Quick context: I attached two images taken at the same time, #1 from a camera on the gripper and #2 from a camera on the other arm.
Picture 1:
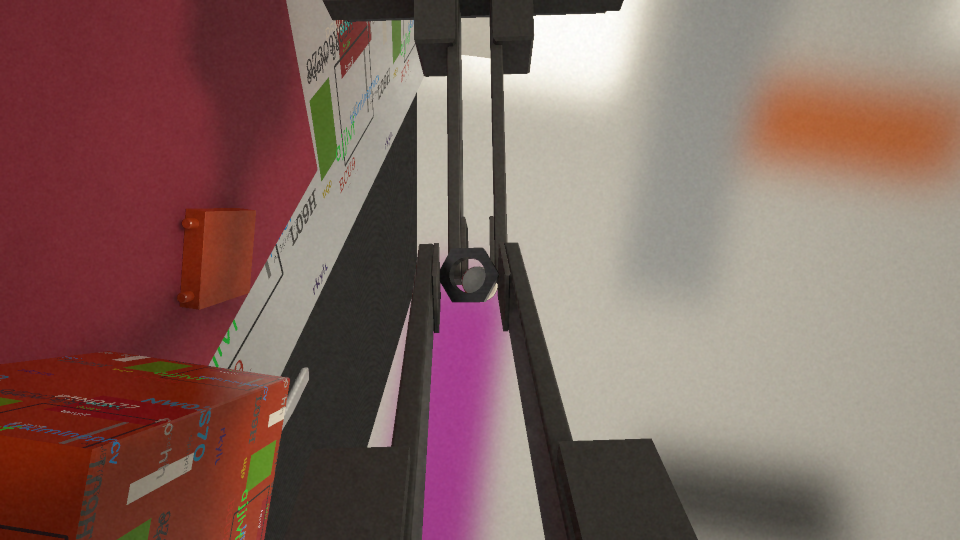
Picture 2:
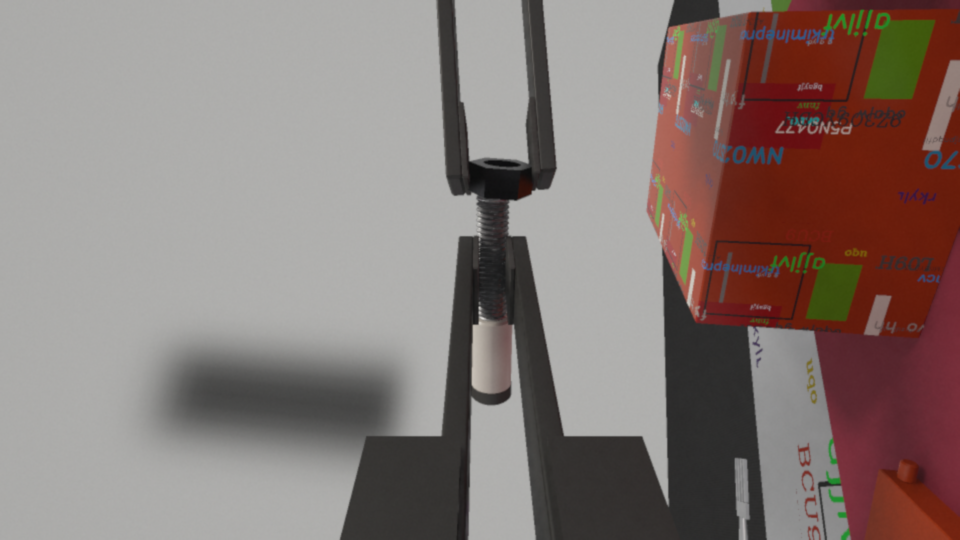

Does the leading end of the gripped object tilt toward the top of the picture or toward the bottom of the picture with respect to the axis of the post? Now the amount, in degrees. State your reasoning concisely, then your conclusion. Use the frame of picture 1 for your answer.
Leading end at (470, 276)
10 mm back along its center line: (466, 274)
If it were straight, that would be at (469, 274)
The difference has a component of 0.1 px toward the bottom of the picture
At about 3.44 px/mm, that's 0.1 / 3.44 = 0.0 mm
Its back end leans asin(0.0 / 10) = 0° that way
Final answer: 0°
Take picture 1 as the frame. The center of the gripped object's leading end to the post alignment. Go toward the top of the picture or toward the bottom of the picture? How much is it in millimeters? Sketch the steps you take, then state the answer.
Leading end at (470, 276), post at (477, 281)
Gap along the axis ≈ 1.2 mm
Pushed straight on, it lands at (470, 276)
Its miss has a component of 5.7 px toward the top of the picture
Scale that way ≈ 3.21 px/mm
Offset = 5.7 / 3.21 = 1.8 mm
Final answer: Down, 1.8 mm
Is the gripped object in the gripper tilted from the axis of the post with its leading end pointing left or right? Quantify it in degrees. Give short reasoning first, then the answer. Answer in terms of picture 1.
Leading end at (470, 276)
10 mm back along its center line: (466, 274)
If it were straight, that would be at (469, 274)
The difference has a component of 2.5 px left
At about 3.44 px/mm, that's 2.5 / 3.44 = 0.7 mm
Its back end leans asin(0.7 / 10) = 4° that way, so its leading end points right
Final answer: Right, 4°
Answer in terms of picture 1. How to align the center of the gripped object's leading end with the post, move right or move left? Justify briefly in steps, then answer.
Leading end at (470, 276), post at (477, 281)
Gap along the axis ≈ 1.2 mm
Pushed straight on, it lands at (470, 276)
Its miss has a component of 6.1 px left
Scale that way ≈ 3.21 px/mm
Offset = 6.1 / 3.21 = 1.9 mm
Final answer: Right
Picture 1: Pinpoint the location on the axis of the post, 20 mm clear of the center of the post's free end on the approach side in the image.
(474, 280)
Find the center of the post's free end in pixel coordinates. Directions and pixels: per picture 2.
(492, 195)
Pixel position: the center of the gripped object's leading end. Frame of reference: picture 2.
(499, 193)
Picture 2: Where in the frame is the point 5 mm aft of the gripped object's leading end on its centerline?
(501, 175)
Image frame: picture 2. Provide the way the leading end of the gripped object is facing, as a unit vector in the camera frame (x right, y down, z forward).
[-0.07, 0.93, 0.37]
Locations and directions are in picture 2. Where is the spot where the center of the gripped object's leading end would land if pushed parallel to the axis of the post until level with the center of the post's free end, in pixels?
(499, 197)
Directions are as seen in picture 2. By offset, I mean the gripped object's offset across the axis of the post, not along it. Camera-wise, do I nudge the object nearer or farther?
farther
